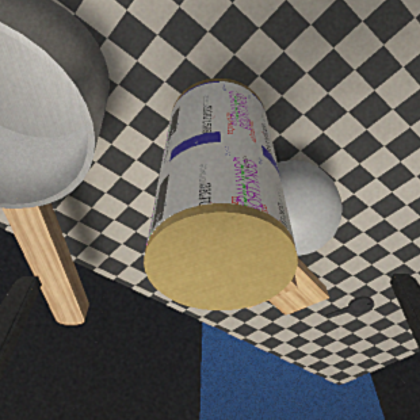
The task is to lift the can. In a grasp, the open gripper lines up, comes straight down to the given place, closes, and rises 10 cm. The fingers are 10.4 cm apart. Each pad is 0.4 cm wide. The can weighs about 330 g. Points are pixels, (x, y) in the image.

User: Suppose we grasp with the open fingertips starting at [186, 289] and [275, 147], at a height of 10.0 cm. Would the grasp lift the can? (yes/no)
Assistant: yes
